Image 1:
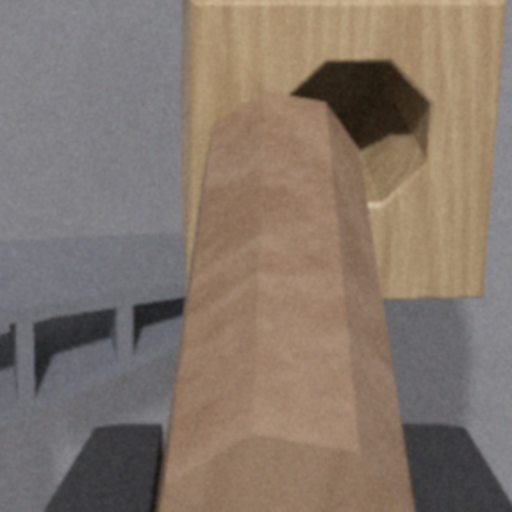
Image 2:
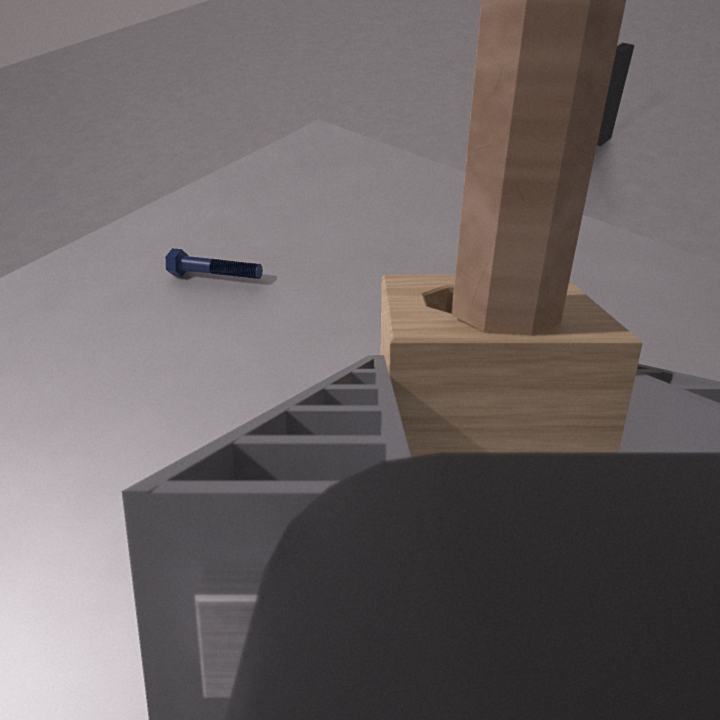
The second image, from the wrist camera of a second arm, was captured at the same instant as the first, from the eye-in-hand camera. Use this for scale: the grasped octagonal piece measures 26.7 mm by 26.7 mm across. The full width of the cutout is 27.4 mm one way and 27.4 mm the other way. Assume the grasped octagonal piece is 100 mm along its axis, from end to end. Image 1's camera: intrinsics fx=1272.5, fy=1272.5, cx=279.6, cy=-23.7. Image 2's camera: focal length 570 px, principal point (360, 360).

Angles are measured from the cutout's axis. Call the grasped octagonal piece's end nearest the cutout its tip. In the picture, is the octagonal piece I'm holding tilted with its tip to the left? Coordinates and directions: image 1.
No
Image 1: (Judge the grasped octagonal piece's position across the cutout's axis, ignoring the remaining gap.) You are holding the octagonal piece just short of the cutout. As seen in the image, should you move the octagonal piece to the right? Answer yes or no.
Yes
